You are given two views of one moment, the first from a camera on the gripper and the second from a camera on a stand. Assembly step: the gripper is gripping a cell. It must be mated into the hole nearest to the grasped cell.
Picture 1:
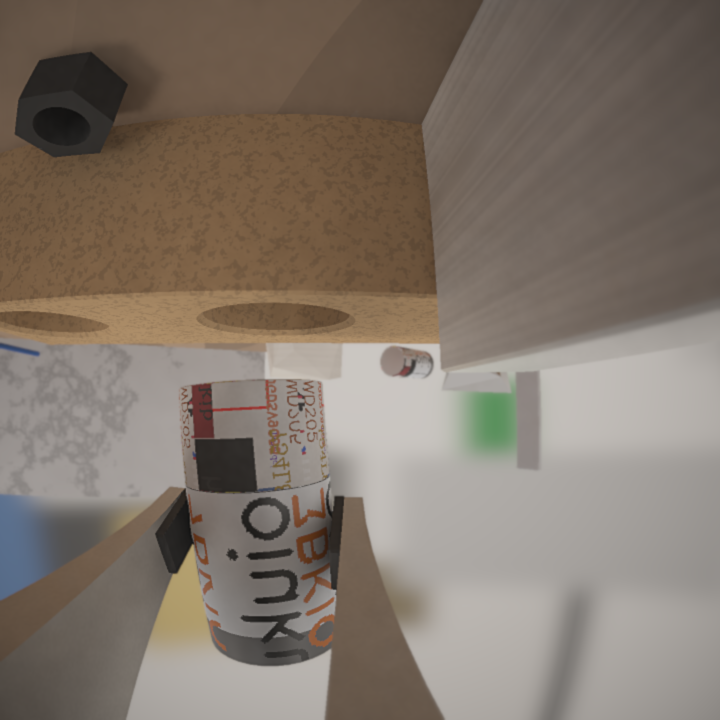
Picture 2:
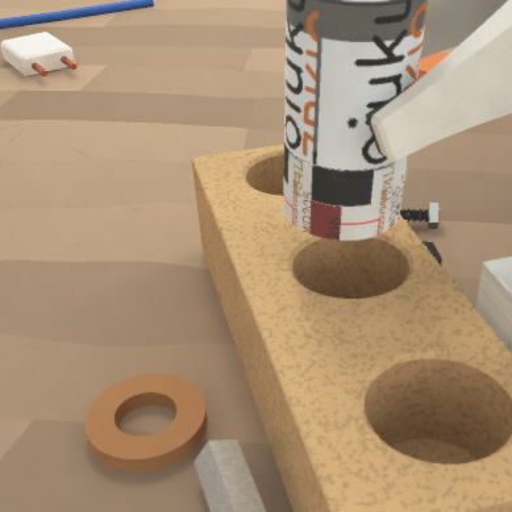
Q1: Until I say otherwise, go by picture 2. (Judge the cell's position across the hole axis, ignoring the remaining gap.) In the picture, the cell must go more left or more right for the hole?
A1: More right
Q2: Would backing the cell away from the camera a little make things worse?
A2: Yes
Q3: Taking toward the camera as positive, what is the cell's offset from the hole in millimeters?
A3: -5.1 mm
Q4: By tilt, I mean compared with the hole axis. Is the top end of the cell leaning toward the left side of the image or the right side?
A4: Right side
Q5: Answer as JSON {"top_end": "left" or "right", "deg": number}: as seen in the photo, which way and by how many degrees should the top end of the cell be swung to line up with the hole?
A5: {"top_end": "left", "deg": 3.0}
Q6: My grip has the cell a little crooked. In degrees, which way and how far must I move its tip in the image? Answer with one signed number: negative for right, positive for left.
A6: -3.0°
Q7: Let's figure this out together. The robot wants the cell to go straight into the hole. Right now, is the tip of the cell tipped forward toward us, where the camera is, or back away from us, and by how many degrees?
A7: Back away from us, 2.4 degrees.
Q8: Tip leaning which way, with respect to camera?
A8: Away from the camera.
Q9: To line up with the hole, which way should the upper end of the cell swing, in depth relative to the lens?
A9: Away from the lens
